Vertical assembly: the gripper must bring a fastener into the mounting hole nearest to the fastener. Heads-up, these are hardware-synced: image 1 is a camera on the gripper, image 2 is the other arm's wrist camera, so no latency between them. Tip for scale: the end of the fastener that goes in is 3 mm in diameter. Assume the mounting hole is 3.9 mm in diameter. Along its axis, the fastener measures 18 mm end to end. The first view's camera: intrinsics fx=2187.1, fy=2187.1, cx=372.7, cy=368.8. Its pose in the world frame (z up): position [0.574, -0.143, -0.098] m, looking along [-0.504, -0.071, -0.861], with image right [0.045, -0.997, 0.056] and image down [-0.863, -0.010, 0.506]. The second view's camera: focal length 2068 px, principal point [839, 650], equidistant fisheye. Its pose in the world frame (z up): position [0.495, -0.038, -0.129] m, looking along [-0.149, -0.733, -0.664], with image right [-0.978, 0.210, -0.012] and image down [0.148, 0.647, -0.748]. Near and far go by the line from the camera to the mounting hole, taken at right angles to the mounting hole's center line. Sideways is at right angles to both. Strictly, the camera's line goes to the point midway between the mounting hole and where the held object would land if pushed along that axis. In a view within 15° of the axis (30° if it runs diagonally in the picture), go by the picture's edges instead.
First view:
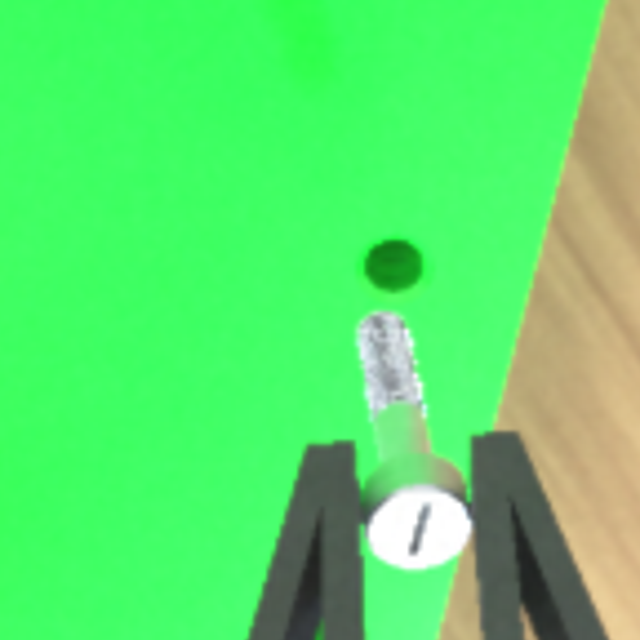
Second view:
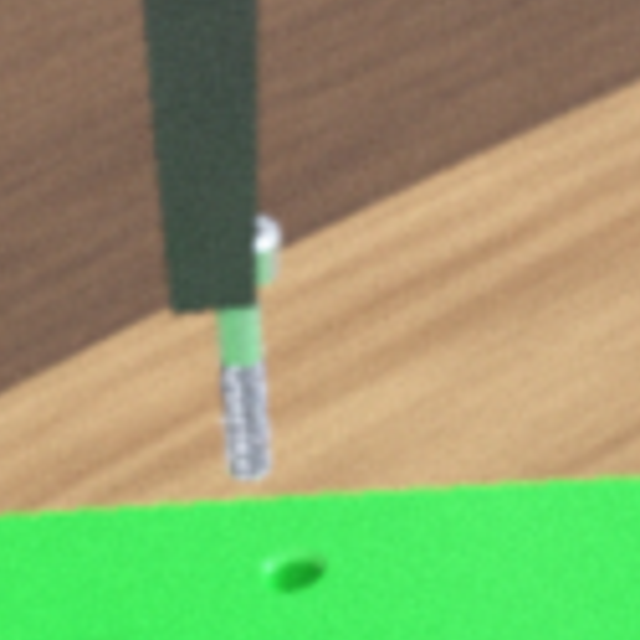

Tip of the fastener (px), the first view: [382, 329]
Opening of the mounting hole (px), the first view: [395, 269]
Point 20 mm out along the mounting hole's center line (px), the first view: [418, 440]
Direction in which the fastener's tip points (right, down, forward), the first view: [-0.11, -0.61, 0.79]
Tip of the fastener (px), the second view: [249, 469]
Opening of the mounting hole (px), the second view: [294, 570]
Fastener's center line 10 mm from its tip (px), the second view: [239, 337]
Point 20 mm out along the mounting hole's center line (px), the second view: [241, 329]
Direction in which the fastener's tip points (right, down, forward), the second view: [-0.09, 0.80, 0.60]
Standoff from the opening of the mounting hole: 10.0 mm
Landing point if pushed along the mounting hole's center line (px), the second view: [276, 586]
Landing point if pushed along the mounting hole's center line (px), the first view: [372, 250]
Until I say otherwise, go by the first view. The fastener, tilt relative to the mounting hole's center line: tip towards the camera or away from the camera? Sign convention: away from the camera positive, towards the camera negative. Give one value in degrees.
-7
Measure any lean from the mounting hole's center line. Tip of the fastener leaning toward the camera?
Yes
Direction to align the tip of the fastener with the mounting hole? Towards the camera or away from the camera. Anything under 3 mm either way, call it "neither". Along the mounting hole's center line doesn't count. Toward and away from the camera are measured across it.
neither
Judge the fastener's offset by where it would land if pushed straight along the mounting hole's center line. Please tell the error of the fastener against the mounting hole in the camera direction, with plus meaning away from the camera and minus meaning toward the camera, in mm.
-1.5 mm
